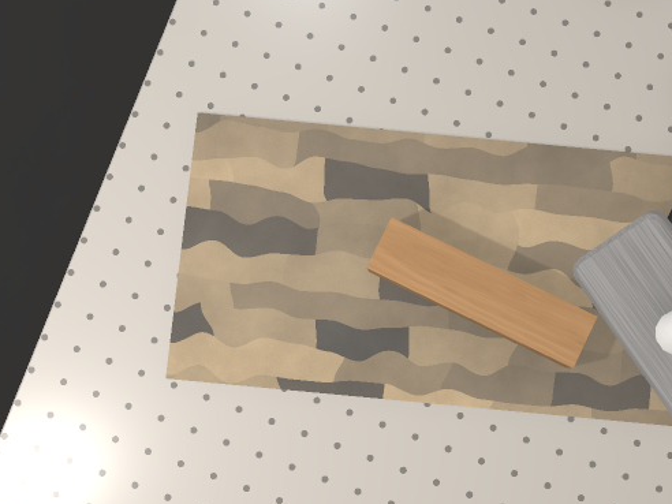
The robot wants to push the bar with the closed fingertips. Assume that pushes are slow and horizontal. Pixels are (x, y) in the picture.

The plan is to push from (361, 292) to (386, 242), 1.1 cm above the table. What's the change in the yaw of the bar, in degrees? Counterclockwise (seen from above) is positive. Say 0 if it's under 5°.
-18
